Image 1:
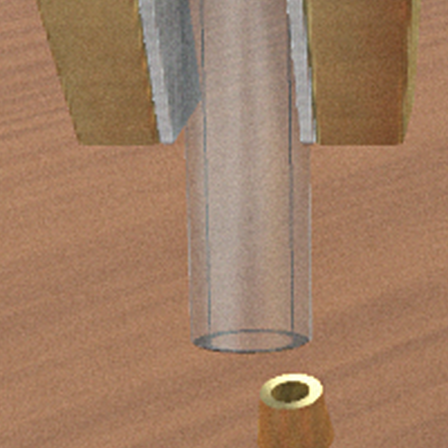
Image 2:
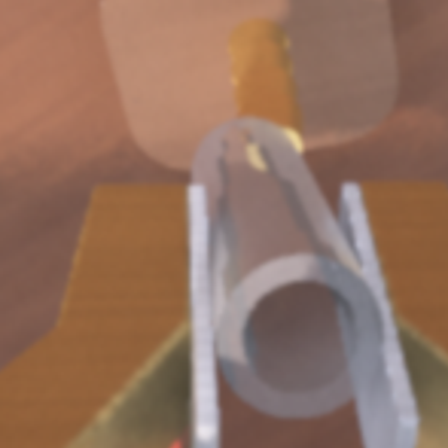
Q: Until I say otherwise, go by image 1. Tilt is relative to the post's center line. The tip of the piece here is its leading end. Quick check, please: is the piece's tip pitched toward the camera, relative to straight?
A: Yes

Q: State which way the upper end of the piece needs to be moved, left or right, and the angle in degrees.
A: Left, 6 degrees

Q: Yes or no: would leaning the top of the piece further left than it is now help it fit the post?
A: yes

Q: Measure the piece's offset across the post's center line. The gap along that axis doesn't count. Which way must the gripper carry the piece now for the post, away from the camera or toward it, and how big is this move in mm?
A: Toward the camera, 2.0 mm.

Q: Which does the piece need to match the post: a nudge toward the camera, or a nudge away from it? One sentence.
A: It needs a nudge toward the camera.

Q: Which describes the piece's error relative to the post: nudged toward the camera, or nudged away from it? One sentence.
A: It's nudged away from the camera.

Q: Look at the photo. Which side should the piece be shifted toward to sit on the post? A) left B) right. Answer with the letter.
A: B

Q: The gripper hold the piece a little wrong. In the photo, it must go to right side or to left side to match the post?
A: Right side
